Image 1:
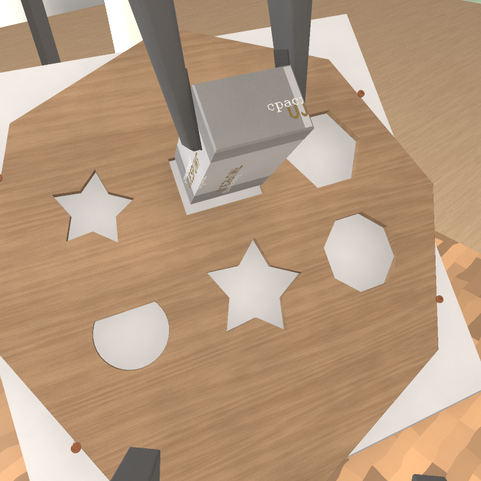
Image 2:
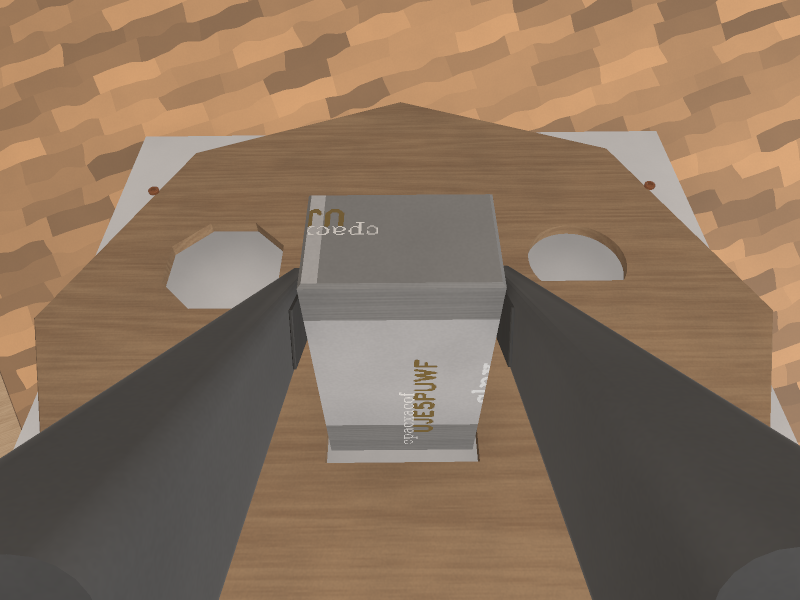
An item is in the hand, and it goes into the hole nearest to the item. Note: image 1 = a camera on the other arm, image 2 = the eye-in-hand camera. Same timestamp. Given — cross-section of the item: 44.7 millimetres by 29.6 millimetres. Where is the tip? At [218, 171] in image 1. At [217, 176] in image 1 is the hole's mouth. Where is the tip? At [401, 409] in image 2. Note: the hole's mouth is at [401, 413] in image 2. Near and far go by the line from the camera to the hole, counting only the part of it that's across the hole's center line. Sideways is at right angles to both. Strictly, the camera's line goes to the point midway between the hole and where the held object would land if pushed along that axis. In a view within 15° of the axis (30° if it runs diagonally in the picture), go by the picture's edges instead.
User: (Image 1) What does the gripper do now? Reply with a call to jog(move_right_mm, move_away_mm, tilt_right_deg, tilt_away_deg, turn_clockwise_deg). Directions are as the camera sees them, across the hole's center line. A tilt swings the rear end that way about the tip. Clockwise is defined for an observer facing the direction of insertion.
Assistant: jog(0.9, -0.9, 0, 0, 0)
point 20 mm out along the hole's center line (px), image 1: [224, 164]
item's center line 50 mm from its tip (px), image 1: [237, 137]
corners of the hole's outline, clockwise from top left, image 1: [168, 158], [246, 139], [265, 192], [186, 215]
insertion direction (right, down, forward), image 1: [-0.23, 0.18, 0.96]
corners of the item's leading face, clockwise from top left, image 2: [339, 374], [463, 373], [469, 448], [334, 449]
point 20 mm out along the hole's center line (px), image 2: [401, 383]
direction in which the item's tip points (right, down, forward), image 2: [0.00, 0.62, 0.78]
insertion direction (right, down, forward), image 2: [0.01, 0.63, 0.78]
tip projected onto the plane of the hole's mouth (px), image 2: [401, 417]
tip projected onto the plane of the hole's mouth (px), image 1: [216, 174]
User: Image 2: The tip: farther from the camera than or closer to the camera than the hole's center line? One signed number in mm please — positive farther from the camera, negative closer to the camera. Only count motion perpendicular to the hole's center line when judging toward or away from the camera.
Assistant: -1
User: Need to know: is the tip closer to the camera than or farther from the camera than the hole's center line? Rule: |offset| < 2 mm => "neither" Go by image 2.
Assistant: neither
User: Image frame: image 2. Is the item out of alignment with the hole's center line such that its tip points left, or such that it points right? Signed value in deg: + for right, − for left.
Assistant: -0.3
